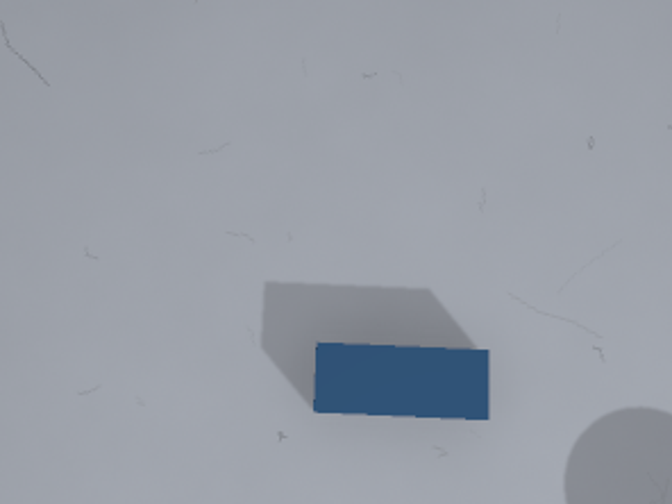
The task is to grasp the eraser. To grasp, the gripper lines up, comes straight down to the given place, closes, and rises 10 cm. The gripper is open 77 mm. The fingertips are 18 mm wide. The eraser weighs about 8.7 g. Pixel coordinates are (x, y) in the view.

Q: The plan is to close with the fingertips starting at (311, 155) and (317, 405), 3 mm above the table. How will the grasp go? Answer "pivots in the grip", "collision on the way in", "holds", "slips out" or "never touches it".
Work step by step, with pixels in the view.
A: Way in: a finger hits the eraser at (313, 407).
Answer: collision on the way in
